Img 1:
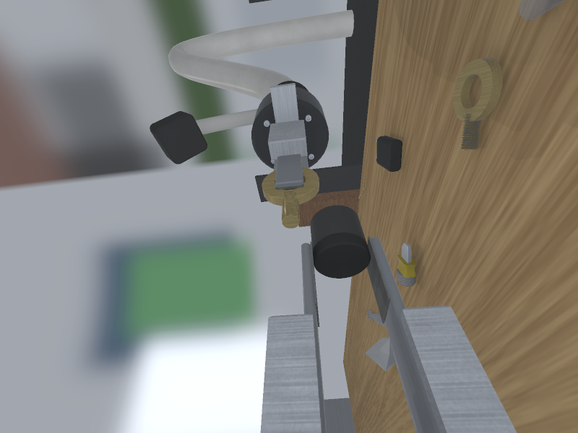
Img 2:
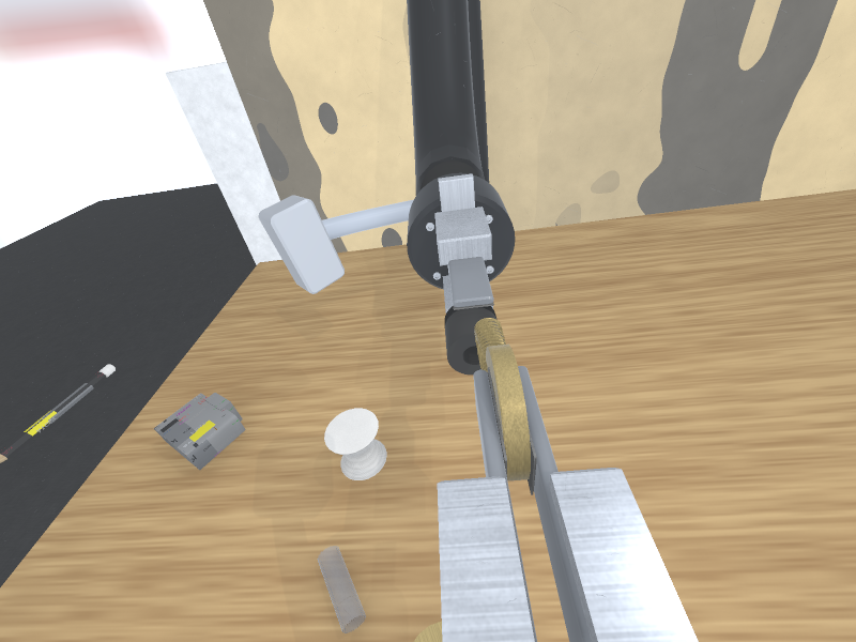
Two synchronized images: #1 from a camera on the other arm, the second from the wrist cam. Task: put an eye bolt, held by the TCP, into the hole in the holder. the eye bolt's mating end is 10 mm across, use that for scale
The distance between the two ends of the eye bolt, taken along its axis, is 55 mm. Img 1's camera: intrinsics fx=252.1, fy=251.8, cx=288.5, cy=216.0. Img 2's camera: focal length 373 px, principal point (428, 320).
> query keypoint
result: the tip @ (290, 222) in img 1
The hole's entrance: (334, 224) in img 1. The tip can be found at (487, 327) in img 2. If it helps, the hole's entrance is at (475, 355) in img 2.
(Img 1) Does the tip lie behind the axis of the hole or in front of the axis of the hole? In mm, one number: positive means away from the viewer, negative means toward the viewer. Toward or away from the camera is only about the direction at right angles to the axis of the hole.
4.2

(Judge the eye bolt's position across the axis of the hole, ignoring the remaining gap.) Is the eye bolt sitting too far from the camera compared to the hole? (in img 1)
Yes

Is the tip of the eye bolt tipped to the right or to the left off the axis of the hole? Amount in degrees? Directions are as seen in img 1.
0°

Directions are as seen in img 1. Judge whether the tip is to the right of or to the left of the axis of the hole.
Left

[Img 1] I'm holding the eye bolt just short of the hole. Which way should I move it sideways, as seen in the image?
Right.
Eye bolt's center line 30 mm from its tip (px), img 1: (290, 190)
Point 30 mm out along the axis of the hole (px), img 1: (327, 189)
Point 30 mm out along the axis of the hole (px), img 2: (485, 414)
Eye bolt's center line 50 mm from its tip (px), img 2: (514, 453)
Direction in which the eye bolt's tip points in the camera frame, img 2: [-0.01, -0.63, 0.78]
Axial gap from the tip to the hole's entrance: 9.0 mm
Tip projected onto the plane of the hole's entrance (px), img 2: (484, 312)
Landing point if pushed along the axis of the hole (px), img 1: (290, 234)

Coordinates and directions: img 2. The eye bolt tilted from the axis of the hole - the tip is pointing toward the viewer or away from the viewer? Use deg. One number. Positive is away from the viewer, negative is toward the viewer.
0
